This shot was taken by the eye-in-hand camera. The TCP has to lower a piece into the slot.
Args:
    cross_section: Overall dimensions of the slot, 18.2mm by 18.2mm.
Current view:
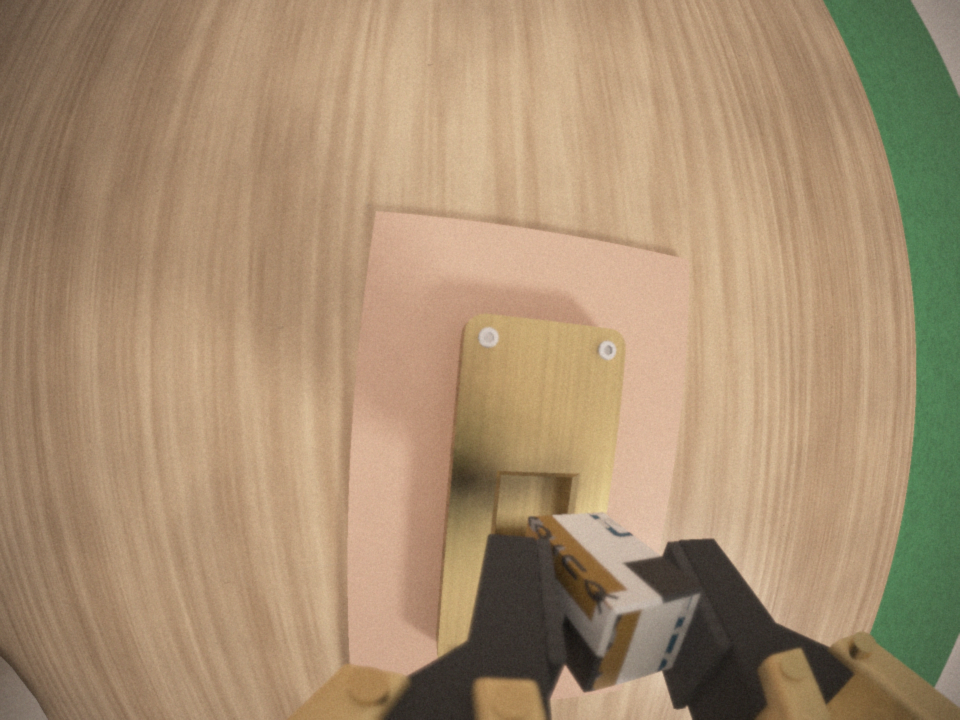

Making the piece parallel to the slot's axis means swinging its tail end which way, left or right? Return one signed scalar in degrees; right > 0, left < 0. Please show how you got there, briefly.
Leading end at (559, 549)
30 mm back along its center line: (638, 634)
If it were straight, that would be at (618, 627)
The difference has a component of 23.5 px right
At about 6.12 px/mm, that's 23.5 / 6.12 = 3.8 mm
Its tail end leans asin(3.8 / 30) = 7° that way, so its leading end points left
Answer: -7
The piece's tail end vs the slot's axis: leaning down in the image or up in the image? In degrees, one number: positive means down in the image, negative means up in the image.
+5
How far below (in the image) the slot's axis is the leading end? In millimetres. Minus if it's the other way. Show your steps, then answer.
Leading end at (559, 549), slot at (534, 513)
Gap along the axis ≈ 18.8 mm
Pushed straight in, it lands at (536, 518)
Its miss has a component of 5.9 px down in the image
Scale that way ≈ 3.74 px/mm
Offset = 5.9 / 3.74 = 1.6 mm
Answer: +1.6
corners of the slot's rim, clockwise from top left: (502, 476), (574, 478), (564, 545), (494, 545)
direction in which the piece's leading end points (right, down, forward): [-0.25, -0.08, 0.96]
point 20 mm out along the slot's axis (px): (558, 545)
